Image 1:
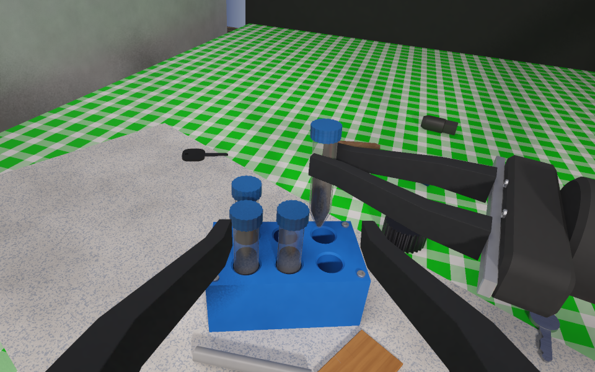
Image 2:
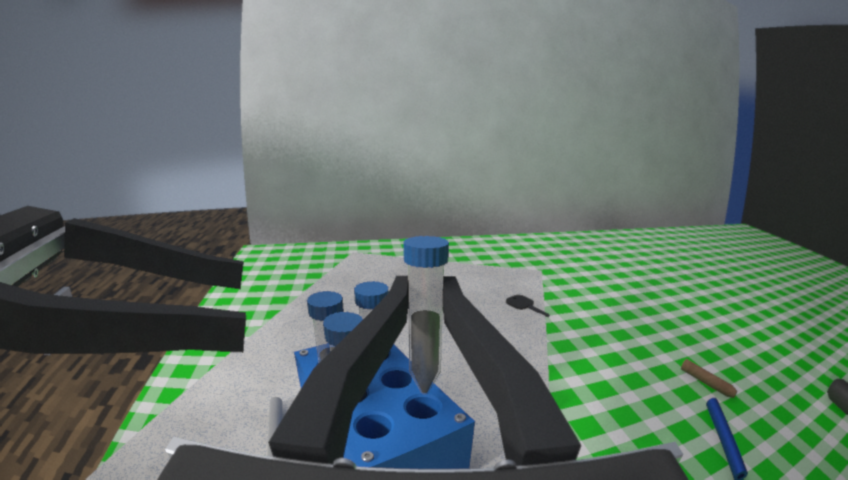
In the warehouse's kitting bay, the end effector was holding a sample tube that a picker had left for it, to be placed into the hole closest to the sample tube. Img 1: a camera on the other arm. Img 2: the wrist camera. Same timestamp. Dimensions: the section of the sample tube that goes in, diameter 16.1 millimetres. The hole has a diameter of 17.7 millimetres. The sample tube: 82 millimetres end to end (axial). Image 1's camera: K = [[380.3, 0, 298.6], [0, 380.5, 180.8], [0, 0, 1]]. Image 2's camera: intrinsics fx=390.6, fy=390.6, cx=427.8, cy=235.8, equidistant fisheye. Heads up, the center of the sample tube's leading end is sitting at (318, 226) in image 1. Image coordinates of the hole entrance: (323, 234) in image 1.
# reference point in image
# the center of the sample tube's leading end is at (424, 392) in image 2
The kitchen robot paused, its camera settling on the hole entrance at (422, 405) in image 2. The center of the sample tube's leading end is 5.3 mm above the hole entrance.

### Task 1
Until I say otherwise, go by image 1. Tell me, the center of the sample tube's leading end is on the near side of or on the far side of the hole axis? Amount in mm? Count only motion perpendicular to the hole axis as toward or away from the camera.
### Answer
2 mm to the far side
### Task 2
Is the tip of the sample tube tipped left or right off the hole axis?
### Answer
Right
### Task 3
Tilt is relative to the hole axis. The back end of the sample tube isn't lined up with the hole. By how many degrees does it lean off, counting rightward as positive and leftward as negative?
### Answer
-3°
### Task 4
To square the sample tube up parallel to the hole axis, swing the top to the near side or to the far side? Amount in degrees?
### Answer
1° to the near side
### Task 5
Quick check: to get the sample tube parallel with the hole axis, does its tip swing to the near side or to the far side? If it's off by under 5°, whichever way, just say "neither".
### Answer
neither
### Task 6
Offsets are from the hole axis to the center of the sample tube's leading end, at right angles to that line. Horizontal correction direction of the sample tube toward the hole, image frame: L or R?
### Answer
R
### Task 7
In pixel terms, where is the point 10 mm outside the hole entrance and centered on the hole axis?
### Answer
(325, 224)
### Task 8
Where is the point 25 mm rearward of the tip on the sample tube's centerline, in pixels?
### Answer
(320, 198)
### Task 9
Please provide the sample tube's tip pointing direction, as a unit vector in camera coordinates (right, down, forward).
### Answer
[-0.03, 0.85, 0.53]
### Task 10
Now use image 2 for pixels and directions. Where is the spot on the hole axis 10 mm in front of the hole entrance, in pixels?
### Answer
(422, 391)
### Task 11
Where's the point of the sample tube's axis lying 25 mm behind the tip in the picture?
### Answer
(425, 352)
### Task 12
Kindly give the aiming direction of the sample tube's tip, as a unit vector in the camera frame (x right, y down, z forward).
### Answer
[-0.01, 0.97, 0.25]
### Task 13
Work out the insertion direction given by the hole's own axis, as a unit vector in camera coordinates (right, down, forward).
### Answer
[-0.01, 0.95, 0.30]
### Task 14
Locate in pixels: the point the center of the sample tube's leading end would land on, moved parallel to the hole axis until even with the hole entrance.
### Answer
(424, 399)
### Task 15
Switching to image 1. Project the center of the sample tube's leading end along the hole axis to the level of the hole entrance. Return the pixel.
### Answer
(318, 231)
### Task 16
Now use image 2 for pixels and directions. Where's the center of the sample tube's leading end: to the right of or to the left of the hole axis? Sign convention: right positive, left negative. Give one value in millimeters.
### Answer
1
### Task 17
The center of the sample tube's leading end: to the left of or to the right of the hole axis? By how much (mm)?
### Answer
1 mm right
